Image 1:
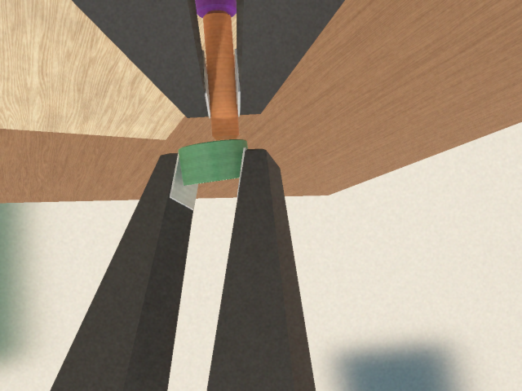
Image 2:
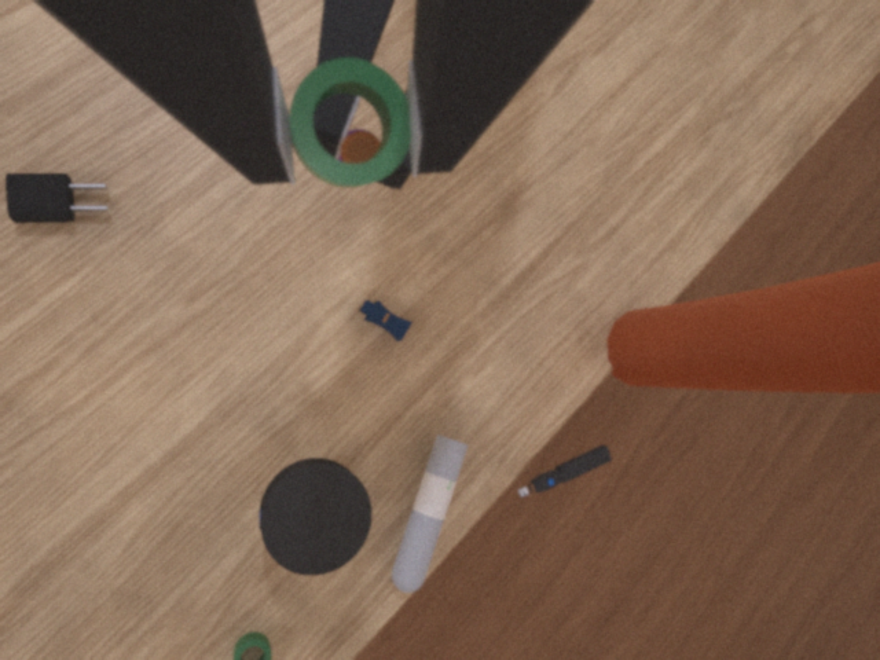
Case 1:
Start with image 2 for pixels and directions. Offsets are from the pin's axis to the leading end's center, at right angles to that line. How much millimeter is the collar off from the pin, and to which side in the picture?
2.9 mm to the left

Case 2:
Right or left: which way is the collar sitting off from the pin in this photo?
left

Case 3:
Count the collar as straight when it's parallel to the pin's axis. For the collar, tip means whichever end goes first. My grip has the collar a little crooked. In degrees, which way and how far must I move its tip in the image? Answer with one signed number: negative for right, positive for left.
-6°

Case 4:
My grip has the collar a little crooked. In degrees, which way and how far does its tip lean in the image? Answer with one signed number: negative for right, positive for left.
6°

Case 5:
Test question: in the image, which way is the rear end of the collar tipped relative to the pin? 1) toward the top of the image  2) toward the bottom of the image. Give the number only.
1

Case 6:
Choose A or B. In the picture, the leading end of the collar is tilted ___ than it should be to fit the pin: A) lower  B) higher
A

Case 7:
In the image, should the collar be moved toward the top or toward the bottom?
Bottom

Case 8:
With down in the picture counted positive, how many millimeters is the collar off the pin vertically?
-4.1 mm

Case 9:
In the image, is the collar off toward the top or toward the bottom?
Top
